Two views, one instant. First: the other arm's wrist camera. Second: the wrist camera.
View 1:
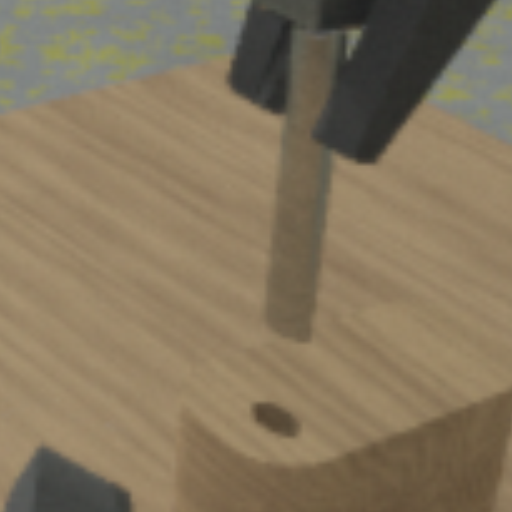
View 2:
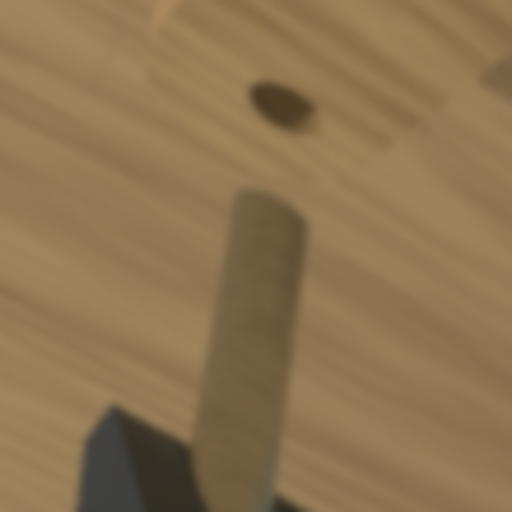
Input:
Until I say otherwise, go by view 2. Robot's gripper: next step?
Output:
It's lined up and straight, so guide it straight in.
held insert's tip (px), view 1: (287, 326)
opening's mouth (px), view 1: (275, 419)
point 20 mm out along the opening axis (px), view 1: (289, 301)
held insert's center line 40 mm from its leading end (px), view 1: (317, 62)
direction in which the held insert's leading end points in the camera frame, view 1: [-0.06, 0.77, 0.64]
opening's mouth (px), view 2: (286, 109)
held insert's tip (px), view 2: (271, 213)
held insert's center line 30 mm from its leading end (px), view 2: (234, 455)
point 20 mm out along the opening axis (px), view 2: (267, 243)
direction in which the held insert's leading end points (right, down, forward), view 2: [0.22, -0.78, 0.59]
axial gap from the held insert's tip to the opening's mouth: 16 mm
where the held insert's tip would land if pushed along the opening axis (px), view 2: (286, 109)
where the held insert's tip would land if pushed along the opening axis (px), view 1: (276, 419)
